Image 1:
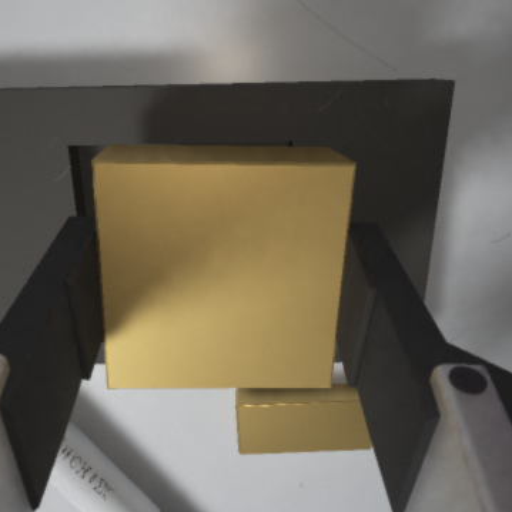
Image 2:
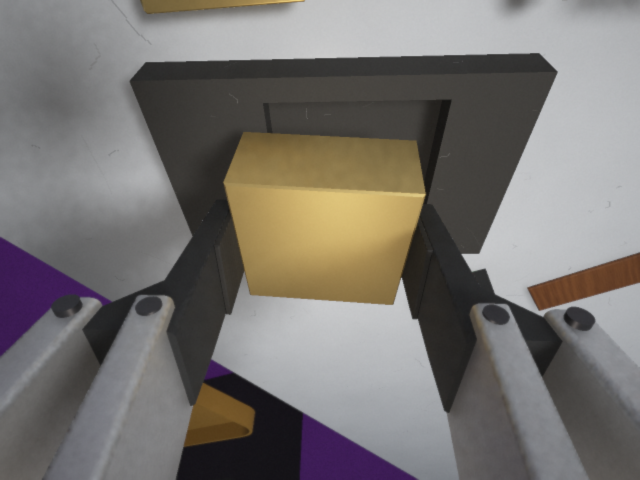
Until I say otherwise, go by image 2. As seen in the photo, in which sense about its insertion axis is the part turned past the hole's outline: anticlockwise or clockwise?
clockwise

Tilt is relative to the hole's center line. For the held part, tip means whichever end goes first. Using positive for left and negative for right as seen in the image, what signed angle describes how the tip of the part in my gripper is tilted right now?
-3°

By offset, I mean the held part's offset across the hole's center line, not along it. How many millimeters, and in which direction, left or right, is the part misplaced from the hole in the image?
9.0 mm, left

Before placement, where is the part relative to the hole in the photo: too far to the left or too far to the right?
It's too far to the left.

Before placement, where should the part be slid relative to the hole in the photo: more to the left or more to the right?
It should be slid more to the right.

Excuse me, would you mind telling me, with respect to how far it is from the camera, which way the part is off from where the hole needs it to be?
Too far from the camera

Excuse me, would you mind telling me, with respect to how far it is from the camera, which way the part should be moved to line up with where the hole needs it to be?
Nearer the camera
